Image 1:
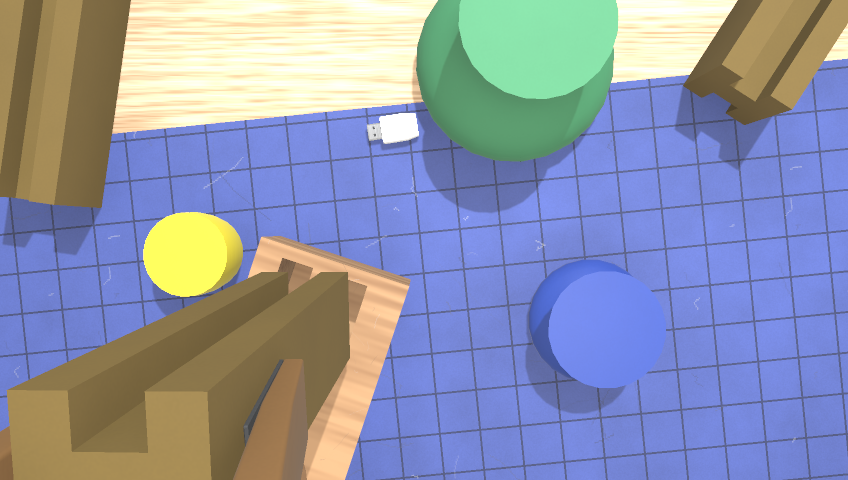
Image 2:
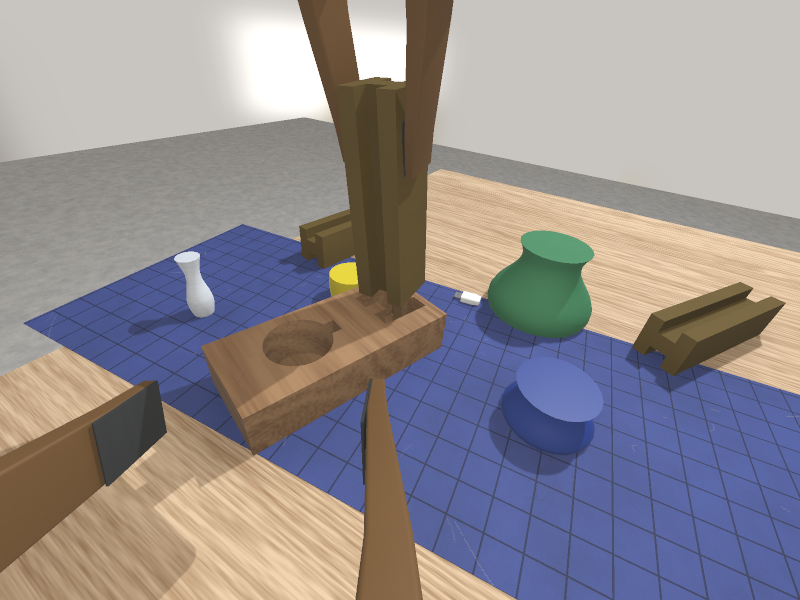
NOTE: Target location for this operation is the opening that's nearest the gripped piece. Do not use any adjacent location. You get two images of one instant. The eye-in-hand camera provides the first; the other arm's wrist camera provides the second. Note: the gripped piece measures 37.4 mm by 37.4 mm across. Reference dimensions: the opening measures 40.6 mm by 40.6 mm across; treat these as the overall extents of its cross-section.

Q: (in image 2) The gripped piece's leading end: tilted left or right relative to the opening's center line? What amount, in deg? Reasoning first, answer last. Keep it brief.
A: Leading end at (392, 287)
50 mm back along its center line: (390, 229)
If it were straight, that would be at (396, 228)
The difference has a component of 6.0 px left
At about 1.42 px/mm, that's 6.0 / 1.42 = 4.2 mm
Its rear end leans asin(4.2 / 50) = 5° that way, so its leading end points right
Final answer: right, 5°
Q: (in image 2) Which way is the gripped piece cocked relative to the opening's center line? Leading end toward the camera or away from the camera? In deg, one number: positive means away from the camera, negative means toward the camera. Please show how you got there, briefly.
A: If it were straight, the gripped piece would be seen about 56° from end-on
It's seen about 54° from end-on
Its rear end leans 56 - 54 = 2° toward the camera, so its leading end points away from the camera
Final answer: 2
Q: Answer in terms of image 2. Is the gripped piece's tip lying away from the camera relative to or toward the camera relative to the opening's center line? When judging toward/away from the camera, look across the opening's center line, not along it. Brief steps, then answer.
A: Image 2: leading end at (392, 287), opening at (390, 301)
Image 1: leading end at (305, 315), opening at (310, 314)
Let g be the gap along the axis, d the offset away from image 2's camera, and s the offset to the right in image 2
s ≈ 1.3 mm
In image 2 it looks 11.3 mm out along the axis: 0.81 g + 0.59 d = 11.3
In image 1 it looks -1.1 mm across the axis (down is positive): -0.99 d + 0.12 s = -1.1
Solving: g = 13.0 mm, d = 1.3 mm
Final answer: away
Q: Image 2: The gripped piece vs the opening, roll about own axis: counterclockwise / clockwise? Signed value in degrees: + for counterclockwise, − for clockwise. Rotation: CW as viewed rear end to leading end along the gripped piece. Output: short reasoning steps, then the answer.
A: Across its leading end, its midline runs from (372, 280) to (413, 294)
Matched to the opening, that would run from (378, 277) to (408, 298)
So it's rolled about 19° counterclockwise
Final answer: 19
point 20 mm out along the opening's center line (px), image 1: (301, 321)
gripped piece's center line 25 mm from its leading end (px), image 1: (289, 330)
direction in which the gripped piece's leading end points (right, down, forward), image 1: [0.05, -0.09, 0.99]
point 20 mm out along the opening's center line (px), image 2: (391, 280)
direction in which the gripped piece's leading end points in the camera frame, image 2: [0.02, 0.79, 0.61]
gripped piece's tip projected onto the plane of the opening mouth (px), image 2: (391, 300)
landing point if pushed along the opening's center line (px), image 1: (311, 310)
